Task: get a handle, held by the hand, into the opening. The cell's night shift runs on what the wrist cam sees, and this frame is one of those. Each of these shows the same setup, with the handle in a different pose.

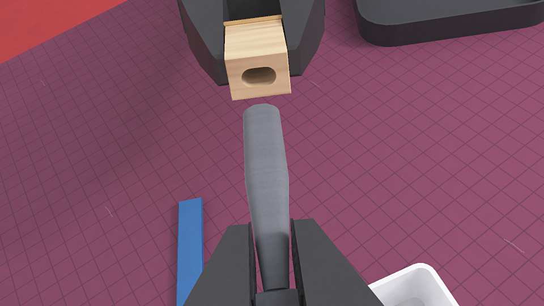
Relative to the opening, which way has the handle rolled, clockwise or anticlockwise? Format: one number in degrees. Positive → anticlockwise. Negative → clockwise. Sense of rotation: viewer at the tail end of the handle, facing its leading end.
0

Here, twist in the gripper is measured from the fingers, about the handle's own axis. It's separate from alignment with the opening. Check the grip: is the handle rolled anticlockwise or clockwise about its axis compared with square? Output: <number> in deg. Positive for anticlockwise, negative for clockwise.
3

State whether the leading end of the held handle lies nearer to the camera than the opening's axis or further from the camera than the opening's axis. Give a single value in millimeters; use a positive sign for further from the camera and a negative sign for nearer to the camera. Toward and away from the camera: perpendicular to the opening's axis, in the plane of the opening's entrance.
0

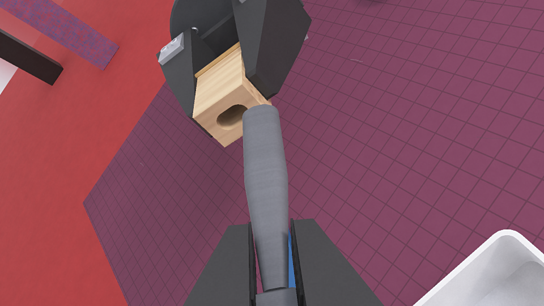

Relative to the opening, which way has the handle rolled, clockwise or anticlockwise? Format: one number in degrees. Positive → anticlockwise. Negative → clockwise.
-24

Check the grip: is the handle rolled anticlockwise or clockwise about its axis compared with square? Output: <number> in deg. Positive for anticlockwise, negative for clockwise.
9

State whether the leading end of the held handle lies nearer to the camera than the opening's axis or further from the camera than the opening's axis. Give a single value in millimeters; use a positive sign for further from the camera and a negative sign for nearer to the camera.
-10

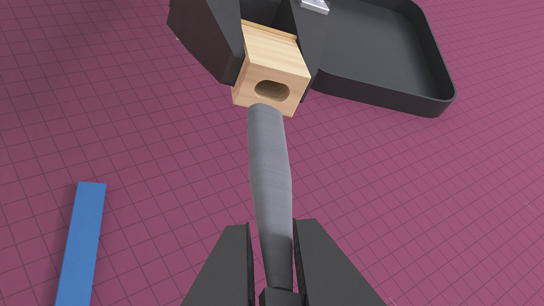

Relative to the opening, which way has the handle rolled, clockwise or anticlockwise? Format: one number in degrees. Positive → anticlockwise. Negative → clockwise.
-2

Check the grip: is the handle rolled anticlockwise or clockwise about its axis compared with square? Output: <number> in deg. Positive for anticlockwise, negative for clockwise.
-26

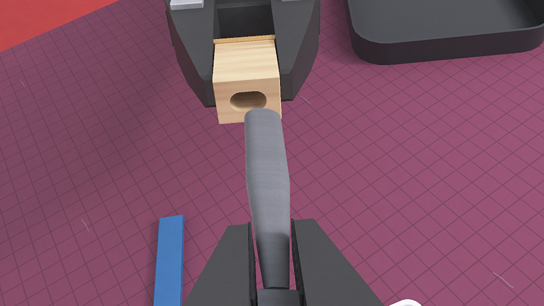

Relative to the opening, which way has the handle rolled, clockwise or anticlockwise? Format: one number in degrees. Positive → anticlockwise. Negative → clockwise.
-11

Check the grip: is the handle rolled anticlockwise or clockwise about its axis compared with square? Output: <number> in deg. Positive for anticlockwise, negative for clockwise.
-11

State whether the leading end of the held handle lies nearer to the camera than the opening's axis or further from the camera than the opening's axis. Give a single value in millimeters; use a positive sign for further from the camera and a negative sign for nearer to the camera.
0

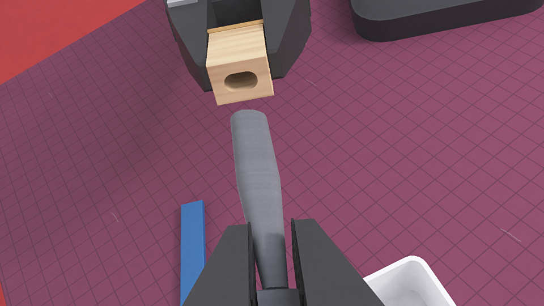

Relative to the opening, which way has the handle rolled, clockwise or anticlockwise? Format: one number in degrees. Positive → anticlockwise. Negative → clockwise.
-16

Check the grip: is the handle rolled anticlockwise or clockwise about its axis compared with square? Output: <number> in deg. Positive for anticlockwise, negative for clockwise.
-9

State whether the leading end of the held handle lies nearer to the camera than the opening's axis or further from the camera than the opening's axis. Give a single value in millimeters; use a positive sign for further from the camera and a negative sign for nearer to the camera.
-2

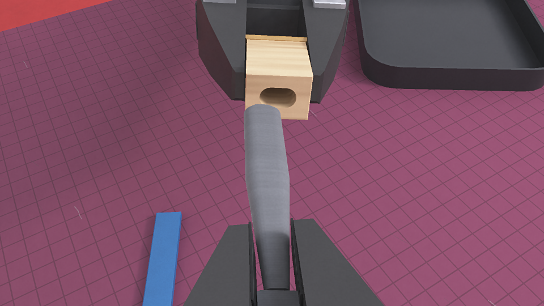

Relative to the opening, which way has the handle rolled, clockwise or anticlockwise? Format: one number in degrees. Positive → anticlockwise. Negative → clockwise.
-2

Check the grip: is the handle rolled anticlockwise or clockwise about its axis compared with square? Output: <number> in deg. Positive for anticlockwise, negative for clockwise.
-9

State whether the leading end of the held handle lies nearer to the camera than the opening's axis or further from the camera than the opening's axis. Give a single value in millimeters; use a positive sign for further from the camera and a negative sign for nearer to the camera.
-1

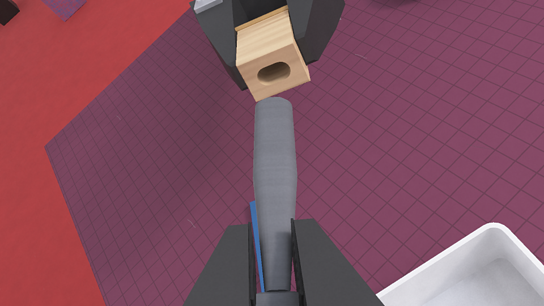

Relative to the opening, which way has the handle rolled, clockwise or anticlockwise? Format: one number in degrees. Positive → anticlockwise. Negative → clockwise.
-21

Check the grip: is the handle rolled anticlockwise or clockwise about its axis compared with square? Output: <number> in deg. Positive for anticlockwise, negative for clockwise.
0

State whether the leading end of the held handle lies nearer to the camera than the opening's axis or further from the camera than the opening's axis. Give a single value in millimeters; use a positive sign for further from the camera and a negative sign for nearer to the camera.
-4

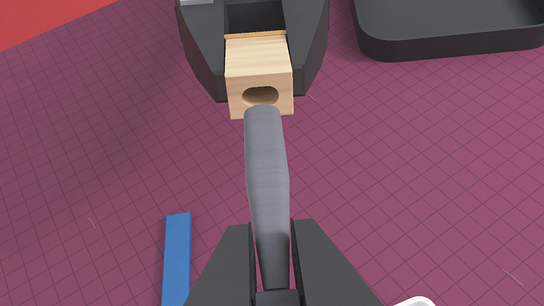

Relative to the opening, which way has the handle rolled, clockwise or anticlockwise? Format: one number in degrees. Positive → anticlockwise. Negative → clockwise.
0

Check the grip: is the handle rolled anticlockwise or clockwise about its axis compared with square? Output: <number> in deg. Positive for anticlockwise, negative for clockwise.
0

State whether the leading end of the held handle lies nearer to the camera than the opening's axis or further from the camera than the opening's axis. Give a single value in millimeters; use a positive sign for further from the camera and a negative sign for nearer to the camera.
0
